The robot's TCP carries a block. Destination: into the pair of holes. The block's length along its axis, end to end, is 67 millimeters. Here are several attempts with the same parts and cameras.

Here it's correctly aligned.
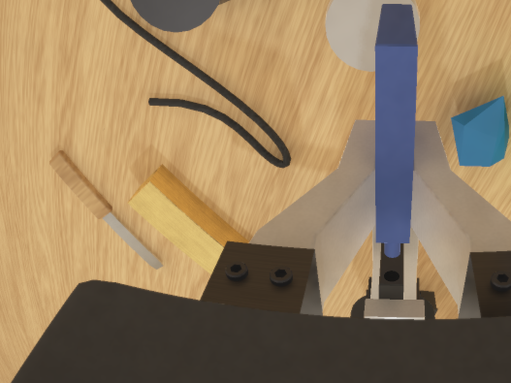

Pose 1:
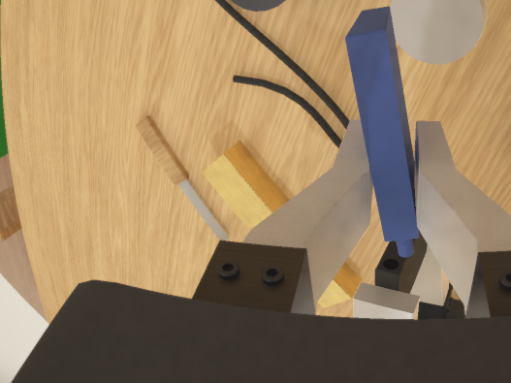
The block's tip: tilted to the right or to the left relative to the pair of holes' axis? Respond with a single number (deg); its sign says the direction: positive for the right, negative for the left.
10
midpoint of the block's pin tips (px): [406, 223]
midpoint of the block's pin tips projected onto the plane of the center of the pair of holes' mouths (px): [405, 233]
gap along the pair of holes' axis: 4.0 mm

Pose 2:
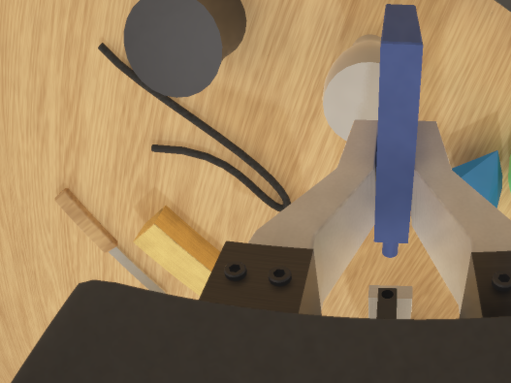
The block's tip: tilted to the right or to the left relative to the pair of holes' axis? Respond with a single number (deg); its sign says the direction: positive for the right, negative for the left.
-1
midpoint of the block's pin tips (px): [390, 221]
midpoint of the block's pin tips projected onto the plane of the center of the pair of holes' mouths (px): [388, 308]
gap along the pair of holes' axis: 46.0 mm

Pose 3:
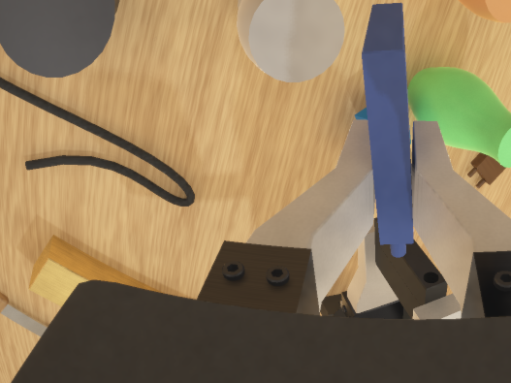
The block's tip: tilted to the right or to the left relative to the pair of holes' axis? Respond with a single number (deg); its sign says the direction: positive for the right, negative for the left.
3
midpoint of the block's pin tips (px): [398, 219]
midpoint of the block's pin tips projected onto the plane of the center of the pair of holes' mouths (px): [398, 238]
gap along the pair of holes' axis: 8.7 mm

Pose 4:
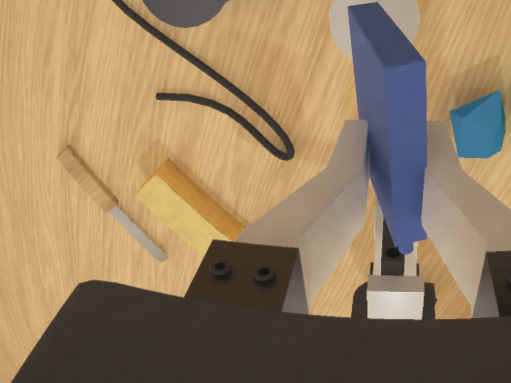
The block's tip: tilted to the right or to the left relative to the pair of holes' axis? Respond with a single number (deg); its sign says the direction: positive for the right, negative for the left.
3
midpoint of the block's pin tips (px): [392, 216]
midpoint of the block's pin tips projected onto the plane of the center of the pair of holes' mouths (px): [392, 238]
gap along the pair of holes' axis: 10.3 mm
